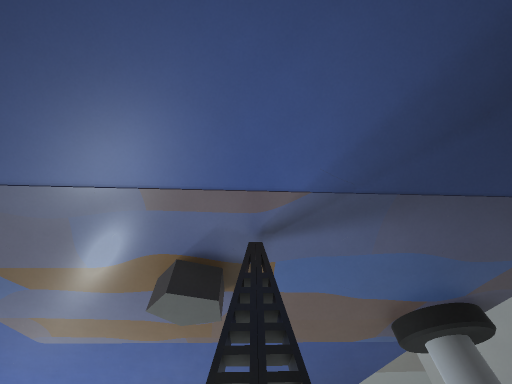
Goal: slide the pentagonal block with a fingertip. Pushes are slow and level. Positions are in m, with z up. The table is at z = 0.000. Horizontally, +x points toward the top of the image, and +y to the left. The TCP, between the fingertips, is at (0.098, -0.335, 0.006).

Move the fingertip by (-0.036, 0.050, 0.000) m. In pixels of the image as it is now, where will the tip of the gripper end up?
(189, 275)

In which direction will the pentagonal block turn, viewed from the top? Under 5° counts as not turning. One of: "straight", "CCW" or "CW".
CCW
